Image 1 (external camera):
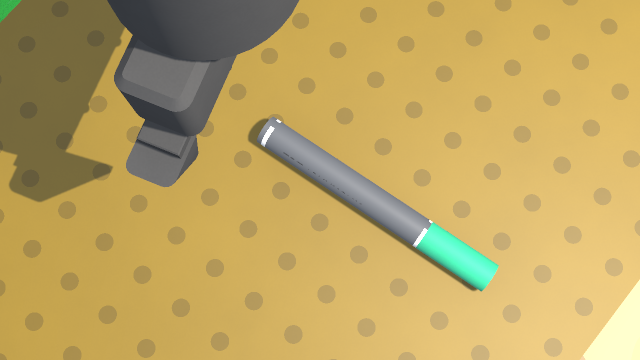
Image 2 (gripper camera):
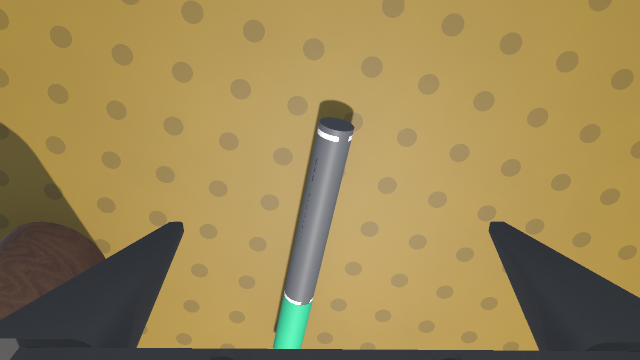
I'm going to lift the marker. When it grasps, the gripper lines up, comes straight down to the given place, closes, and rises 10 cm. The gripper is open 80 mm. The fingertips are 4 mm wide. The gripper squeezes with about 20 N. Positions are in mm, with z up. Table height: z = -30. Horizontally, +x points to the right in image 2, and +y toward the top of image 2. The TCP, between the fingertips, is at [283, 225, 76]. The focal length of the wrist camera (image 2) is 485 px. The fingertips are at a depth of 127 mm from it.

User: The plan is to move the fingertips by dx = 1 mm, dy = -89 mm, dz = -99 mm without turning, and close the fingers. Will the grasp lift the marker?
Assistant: Yes.

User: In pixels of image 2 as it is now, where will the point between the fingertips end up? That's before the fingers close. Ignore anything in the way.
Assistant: [334, 269]

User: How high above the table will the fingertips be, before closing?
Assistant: 7 mm

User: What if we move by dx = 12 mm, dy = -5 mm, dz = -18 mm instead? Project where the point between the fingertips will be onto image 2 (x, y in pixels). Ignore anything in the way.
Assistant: [373, 208]

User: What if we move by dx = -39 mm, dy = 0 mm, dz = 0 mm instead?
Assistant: [186, 224]

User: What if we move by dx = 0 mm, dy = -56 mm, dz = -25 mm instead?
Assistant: [332, 320]

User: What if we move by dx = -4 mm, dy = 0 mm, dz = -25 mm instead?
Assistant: [322, 182]

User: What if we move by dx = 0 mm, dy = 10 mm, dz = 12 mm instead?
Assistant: [335, 218]

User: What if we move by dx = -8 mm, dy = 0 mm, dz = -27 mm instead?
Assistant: [309, 179]

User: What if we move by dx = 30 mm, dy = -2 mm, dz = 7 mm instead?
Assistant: [456, 249]

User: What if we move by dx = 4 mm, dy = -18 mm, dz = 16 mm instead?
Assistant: [349, 323]
